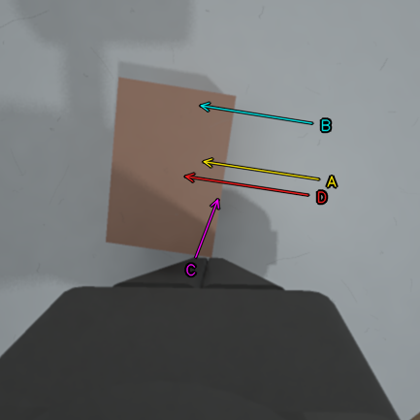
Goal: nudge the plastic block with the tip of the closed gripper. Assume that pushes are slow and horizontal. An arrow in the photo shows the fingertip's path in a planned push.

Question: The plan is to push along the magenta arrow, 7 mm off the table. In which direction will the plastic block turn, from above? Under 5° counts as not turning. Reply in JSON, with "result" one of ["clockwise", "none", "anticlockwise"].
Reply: {"result": "anticlockwise"}
